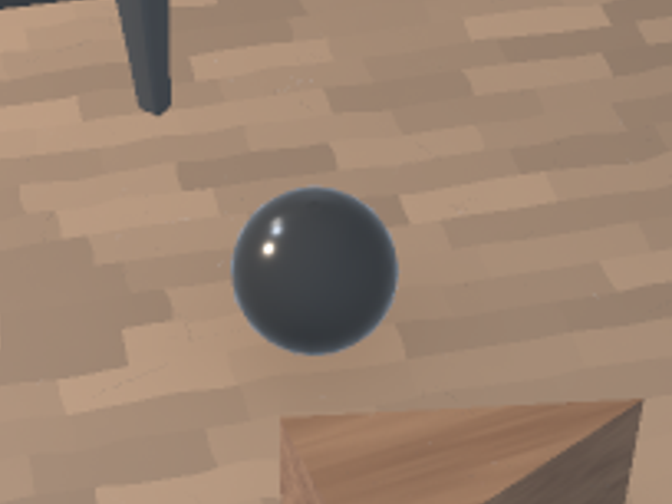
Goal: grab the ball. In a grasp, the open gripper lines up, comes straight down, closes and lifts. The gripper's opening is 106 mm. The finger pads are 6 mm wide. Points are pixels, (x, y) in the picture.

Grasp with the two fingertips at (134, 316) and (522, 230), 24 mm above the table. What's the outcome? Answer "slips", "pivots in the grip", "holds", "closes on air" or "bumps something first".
holds
